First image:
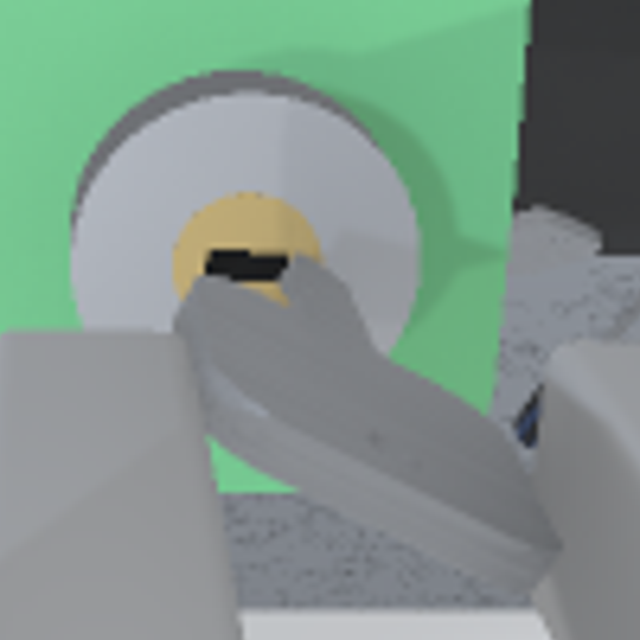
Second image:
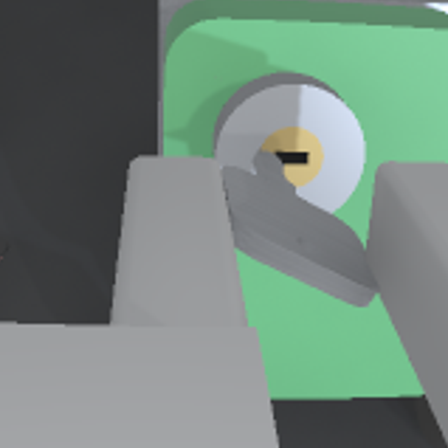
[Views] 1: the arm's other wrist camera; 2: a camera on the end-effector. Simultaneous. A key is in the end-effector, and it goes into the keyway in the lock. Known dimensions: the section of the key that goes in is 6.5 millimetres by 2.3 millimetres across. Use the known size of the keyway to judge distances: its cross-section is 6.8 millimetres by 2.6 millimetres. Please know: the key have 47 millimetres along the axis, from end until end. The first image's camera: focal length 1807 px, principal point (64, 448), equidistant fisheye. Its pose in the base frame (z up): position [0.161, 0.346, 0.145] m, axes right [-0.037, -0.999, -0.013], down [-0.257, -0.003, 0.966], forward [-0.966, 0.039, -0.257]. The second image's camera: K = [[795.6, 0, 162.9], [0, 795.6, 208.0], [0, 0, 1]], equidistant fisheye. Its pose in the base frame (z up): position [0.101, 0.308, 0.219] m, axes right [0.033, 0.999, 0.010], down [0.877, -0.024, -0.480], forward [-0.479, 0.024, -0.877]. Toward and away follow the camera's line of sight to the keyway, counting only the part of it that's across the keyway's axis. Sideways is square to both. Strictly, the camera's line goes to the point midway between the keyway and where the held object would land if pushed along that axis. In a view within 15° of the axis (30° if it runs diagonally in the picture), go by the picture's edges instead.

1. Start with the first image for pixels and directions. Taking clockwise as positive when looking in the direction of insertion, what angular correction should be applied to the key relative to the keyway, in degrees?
-26°
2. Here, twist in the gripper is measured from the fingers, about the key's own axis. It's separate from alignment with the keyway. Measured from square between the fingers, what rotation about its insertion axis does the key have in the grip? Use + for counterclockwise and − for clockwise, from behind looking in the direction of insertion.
-26°
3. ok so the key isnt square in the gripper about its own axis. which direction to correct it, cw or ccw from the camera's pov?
ccw
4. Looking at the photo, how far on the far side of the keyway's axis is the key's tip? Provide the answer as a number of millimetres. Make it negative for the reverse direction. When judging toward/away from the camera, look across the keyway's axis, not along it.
+2
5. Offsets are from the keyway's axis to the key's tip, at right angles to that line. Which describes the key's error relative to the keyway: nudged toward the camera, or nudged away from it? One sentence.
It's nudged away from the camera.
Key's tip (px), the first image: (301, 268)
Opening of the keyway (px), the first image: (247, 265)
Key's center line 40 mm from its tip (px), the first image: (377, 462)
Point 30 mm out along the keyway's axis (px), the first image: (288, 400)
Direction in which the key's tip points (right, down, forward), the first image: [0.00, -0.39, 0.92]
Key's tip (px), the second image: (268, 157)
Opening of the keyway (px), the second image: (291, 157)
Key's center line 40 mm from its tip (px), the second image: (300, 250)
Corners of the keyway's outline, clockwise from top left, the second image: (274, 151), (309, 151), (308, 164), (273, 163)
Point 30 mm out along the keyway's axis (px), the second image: (319, 222)
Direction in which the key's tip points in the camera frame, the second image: [0.00, -0.39, 0.92]
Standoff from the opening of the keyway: 0 mm
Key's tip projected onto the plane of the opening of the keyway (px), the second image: (268, 157)
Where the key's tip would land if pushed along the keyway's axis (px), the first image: (300, 267)
